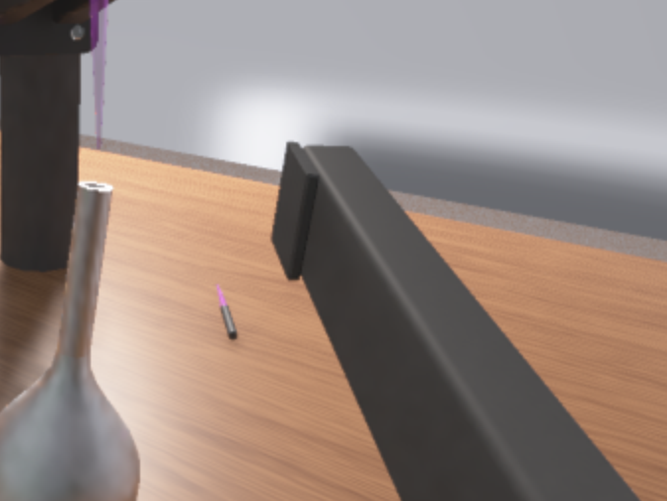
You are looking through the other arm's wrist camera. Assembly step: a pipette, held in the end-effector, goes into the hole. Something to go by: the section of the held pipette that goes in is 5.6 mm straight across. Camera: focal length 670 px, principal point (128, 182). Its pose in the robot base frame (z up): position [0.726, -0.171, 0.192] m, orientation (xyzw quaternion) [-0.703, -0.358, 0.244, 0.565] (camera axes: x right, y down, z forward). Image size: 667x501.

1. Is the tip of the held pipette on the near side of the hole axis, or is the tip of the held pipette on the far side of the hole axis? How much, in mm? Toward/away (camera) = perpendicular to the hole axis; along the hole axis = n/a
Hard to tell from this view: probably between 2.0 mm to the far side and 14.0 mm to the far side. A closer look or another angle would help.
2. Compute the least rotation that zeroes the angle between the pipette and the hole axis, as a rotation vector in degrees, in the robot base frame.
[-9, 1, 0]
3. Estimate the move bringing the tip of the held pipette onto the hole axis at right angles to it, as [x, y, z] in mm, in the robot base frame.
[5.3, -3.4, 0.3]
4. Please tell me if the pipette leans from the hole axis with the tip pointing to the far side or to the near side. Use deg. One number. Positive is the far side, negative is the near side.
5
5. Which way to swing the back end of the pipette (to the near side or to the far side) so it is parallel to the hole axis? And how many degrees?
Far side, 5 degrees
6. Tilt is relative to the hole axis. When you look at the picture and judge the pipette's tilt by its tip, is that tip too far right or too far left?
The tip is too far right.
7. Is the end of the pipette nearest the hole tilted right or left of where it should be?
right
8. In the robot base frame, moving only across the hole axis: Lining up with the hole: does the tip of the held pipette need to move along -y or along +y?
-y
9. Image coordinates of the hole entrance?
(95, 186)
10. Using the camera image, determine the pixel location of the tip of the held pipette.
(98, 148)
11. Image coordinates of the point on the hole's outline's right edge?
(107, 187)
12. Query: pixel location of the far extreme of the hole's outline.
(96, 183)
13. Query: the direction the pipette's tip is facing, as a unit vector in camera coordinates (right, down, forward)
[-0.01, 0.96, 0.26]
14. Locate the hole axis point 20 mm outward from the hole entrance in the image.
(105, 112)
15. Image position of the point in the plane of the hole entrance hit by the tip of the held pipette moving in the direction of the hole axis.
(94, 181)
